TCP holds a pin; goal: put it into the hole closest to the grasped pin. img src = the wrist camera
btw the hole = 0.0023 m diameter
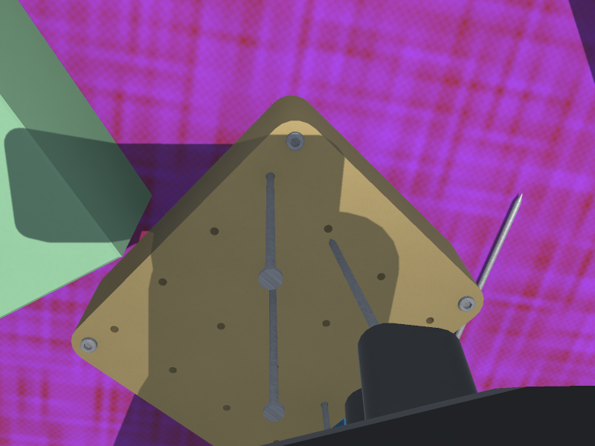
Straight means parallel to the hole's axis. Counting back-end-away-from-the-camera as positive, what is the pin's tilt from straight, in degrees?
-4 degrees
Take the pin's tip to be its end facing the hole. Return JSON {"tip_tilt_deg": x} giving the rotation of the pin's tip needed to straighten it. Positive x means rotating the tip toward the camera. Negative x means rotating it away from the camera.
{"tip_tilt_deg": 4}
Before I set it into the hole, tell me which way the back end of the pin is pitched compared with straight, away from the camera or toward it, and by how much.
Toward the camera by 4°
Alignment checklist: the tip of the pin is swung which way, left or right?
left
